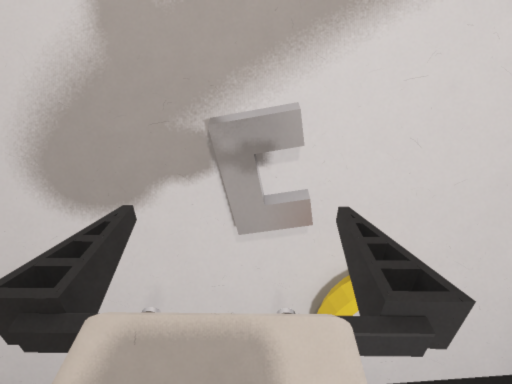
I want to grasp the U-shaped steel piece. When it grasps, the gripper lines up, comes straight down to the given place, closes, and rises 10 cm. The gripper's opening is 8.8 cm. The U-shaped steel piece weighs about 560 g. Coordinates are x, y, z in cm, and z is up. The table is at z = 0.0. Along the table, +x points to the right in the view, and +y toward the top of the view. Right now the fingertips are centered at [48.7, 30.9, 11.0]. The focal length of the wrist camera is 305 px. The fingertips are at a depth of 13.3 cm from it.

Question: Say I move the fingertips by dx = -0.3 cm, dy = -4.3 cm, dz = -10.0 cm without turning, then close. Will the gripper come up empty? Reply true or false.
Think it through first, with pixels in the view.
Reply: Open fingertips: [186, 179] and [298, 179]
Their height above the table: 1.0 cm
Way in: clear.
The fingers overlap it by 0.5 cm from their tips.
Width at the pads: 2.9 cm
Once gripped, the pads press on it about 10° from head-on.
Weight: about 560 g
Center of mass: [259, 176], 1.5 cm horizontally from the middle of where it's gripped
The pads can hold that.
Answer: false
